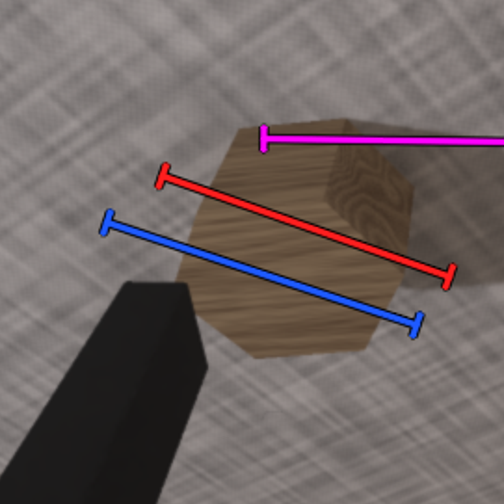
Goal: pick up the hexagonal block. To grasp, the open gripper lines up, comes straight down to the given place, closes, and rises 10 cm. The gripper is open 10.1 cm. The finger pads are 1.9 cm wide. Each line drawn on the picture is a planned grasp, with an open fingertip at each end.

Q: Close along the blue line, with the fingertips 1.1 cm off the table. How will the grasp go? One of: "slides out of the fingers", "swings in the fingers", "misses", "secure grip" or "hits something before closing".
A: slides out of the fingers
